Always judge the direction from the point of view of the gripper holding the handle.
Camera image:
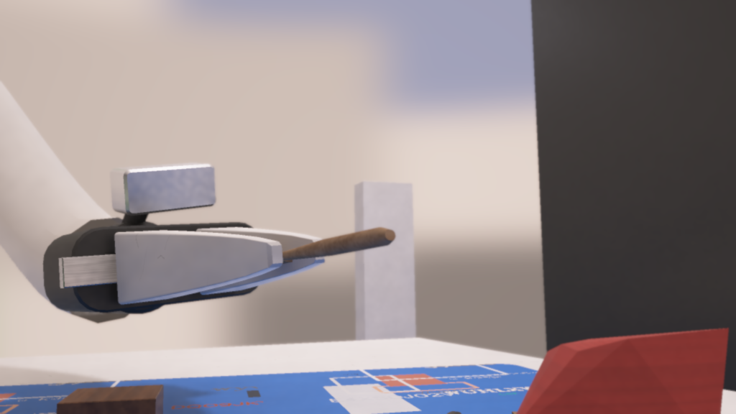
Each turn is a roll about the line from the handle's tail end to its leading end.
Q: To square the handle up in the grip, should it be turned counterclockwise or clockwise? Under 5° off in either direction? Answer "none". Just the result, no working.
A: Clockwise
